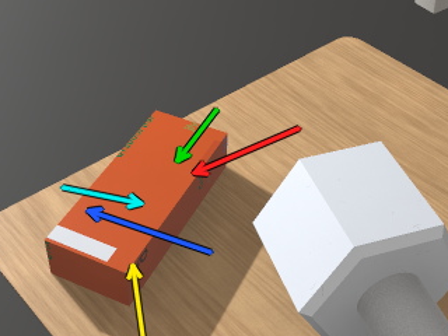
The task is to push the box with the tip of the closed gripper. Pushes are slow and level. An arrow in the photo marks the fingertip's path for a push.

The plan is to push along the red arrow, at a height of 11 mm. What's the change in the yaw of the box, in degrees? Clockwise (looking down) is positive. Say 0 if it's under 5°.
-17
